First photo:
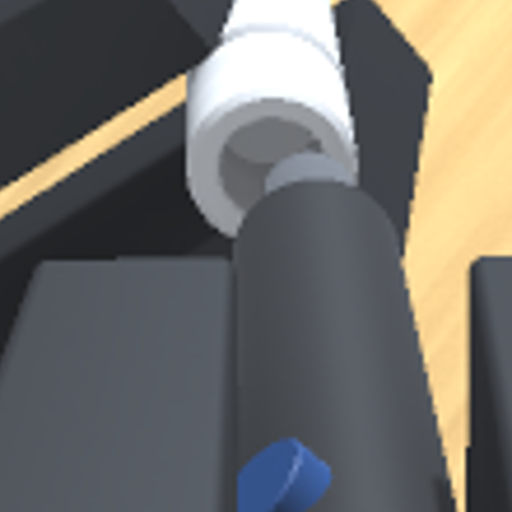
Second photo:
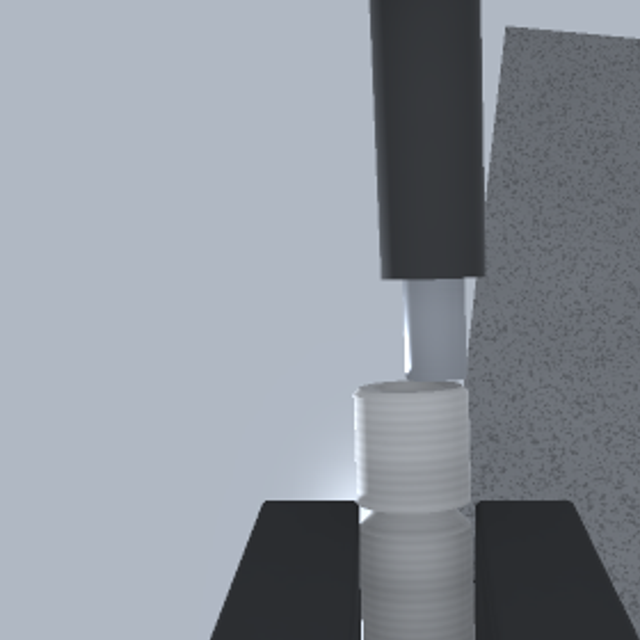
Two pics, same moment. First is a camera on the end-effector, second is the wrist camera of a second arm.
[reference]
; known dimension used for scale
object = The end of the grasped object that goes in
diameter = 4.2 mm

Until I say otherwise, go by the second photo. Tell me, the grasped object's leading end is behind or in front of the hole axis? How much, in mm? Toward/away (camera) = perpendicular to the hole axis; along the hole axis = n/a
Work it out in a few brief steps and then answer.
The second photo: leading end at (436, 378), hole at (410, 386)
The first photo: leading end at (308, 194), hole at (272, 170)
Let g be the gap along the axis, d the offset away from the second photo's camera, and s the offset to the right in the second photo
s ≈ 1.8 mm
In the second photo it looks 0.5 mm out along the axis: 0.99 g + 0.12 d = 0.5
In the first photo it looks 1.5 mm across the axis (right is positive): 0.84 d + 0.54 s = 1.5
Solving: g = 0.4 mm, d = 0.6 mm
So: 0.6 mm behind
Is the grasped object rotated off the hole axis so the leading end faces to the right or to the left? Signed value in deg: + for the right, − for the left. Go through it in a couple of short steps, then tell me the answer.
Leading end at (436, 378)
20 mm back along its center line: (427, 78)
If it were straight, that would be at (427, 78)
The difference has a component of 0.0 px to the right
At about 15.07 px/mm, that's 0.0 / 15.07 = 0.0 mm
Its tail end leans asin(0.0 / 20) = 0° that way
So: 0
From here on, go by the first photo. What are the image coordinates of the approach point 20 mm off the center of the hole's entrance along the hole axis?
(289, 373)
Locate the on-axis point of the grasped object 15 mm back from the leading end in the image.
(326, 342)
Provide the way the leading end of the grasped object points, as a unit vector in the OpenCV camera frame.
[-0.02, -0.26, 0.97]
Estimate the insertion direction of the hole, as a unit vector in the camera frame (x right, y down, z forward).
[-0.02, -0.26, 0.97]
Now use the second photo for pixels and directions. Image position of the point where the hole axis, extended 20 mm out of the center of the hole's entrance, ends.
(401, 85)
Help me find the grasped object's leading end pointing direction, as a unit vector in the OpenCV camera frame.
[0.03, 1.00, 0.08]
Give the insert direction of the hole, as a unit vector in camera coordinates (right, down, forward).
[0.03, 1.00, 0.08]
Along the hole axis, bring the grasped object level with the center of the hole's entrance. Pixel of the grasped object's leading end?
(436, 384)
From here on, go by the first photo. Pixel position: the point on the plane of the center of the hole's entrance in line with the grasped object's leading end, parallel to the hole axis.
(307, 190)
